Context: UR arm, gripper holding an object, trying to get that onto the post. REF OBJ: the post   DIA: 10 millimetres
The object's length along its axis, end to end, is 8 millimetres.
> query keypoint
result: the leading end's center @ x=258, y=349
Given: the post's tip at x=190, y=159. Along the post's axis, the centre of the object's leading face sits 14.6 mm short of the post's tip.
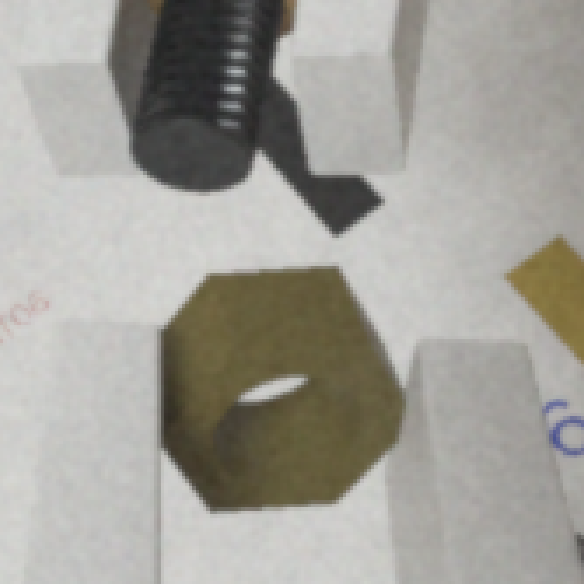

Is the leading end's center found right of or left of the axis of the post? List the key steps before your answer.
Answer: Leading end at x=258, y=349, post at x=190, y=159
Gap along the axis ≈ 14.6 mm
Pushed straight on, it lands at x=288, y=187
Its miss has a component of 101.3 px right
Scale that way ≈ 13.18 px/mm
Offset = 101.3 / 13.18 = 7.7 mm
So: right
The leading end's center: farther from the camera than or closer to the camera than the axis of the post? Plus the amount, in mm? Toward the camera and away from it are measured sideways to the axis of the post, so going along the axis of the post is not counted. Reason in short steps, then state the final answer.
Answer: Leading end at x=258, y=349, post at x=190, y=159
Gap along the axis ≈ 14.6 mm
Pushed straight on, it lands at x=288, y=187
Its miss has a component of 10.6 px farther from the camera
Scale that way ≈ 7.39 px/mm
Offset = 10.6 / 7.39 = 1.4 mm
So: 1.4 mm farther
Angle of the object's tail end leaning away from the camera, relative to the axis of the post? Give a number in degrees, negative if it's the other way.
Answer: -20
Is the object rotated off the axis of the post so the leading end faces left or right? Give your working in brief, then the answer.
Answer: Leading end at x=258, y=349
10 mm back along its center line: x=292, y=446
If it were straight, that would be at x=236, y=470
The difference has a component of 48.9 px right
At about 14.59 px/mm, that's 48.9 / 14.59 = 3.4 mm
Its tail end leans asin(3.4 / 10) = 20° that way, so its leading end points left
So: left
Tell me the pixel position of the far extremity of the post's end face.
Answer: x=185, y=193
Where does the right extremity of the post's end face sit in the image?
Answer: x=252, y=170
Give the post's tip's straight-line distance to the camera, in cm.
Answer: 14.5 cm
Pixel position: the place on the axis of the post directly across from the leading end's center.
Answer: x=156, y=320
